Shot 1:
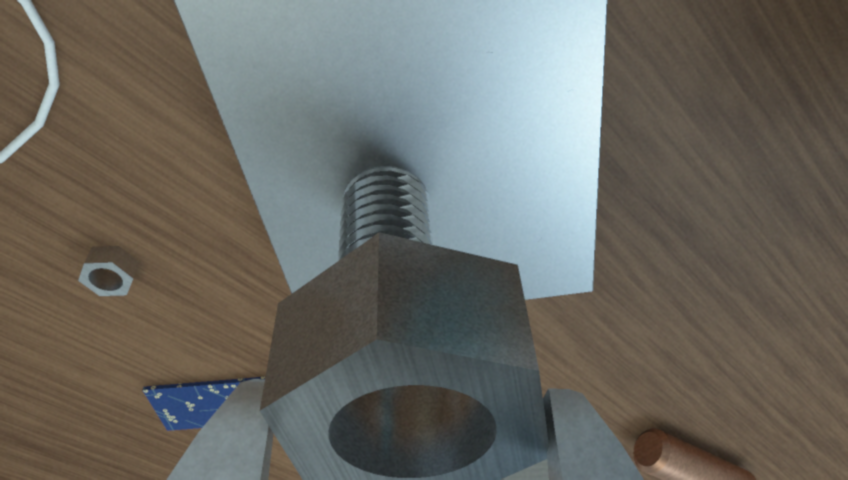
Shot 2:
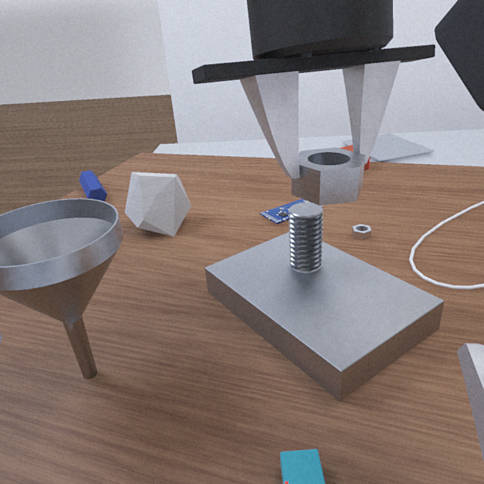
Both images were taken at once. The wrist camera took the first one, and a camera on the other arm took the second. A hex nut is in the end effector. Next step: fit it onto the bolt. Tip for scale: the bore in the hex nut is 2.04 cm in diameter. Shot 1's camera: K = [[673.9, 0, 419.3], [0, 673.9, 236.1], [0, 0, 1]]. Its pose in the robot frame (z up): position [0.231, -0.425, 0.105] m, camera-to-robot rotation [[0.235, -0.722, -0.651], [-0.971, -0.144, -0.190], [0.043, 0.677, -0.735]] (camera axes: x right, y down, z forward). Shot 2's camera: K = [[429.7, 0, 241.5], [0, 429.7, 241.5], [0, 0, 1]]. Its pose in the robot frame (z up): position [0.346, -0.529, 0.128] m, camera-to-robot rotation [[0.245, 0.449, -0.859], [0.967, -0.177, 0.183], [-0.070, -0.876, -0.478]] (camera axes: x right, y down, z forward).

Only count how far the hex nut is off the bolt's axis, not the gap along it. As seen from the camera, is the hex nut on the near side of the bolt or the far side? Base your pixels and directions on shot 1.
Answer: near

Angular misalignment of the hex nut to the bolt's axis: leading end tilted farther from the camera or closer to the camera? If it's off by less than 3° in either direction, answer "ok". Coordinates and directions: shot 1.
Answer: ok
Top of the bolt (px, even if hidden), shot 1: [387, 329]
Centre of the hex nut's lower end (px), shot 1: [410, 327]
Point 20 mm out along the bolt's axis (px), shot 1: [388, 424]
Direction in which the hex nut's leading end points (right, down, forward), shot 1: [-0.03, -0.66, 0.75]
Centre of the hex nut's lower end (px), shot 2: [327, 191]
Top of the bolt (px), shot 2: [305, 208]
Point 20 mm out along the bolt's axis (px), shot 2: [305, 175]
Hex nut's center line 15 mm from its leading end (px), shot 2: [328, 162]
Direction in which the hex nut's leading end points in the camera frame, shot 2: [0.05, 0.87, 0.49]
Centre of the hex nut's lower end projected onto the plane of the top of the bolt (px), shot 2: [326, 225]
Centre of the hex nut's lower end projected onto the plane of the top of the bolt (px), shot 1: [406, 234]

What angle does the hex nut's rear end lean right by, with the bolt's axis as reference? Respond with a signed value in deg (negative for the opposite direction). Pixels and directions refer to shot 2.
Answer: 1.1
